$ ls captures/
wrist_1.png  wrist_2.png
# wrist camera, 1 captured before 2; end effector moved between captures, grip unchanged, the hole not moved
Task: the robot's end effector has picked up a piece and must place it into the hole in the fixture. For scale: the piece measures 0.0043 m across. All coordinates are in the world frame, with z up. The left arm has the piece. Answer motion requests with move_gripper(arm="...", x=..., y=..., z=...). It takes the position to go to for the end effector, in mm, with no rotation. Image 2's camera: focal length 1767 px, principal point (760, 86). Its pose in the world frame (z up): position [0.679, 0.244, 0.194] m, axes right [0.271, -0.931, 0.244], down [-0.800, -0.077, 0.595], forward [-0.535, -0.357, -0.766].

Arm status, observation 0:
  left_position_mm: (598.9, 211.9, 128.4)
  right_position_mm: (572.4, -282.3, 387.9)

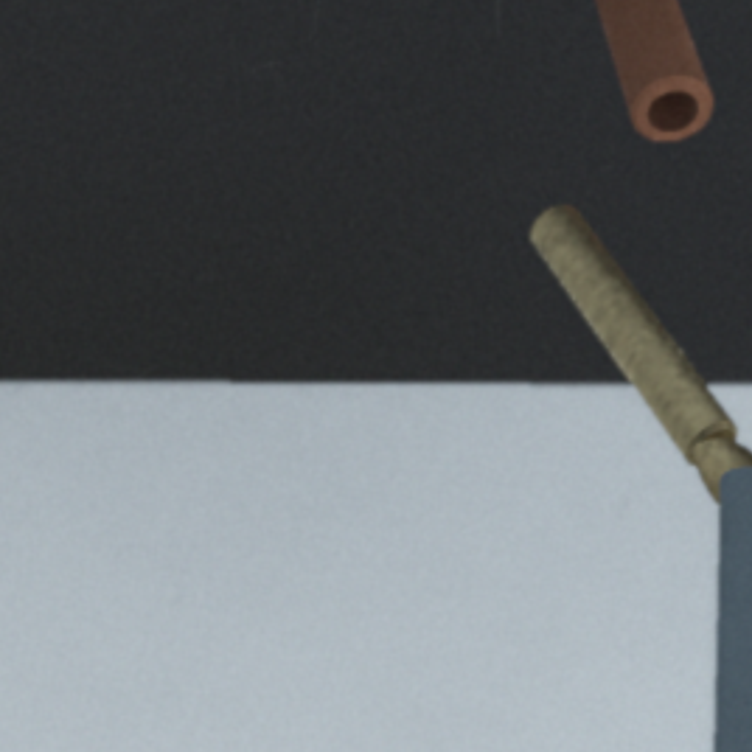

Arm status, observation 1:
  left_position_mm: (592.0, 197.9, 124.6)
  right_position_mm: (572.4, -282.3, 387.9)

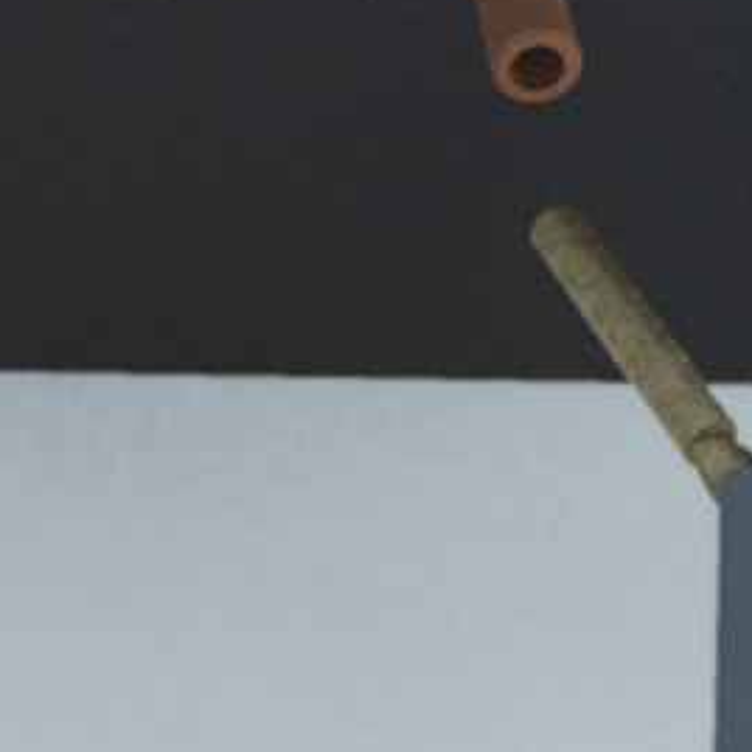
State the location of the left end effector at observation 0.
(598.9, 211.9, 128.4)
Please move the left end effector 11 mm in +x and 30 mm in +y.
move_gripper(arm="left", x=603.0, y=227.9, z=124.6)
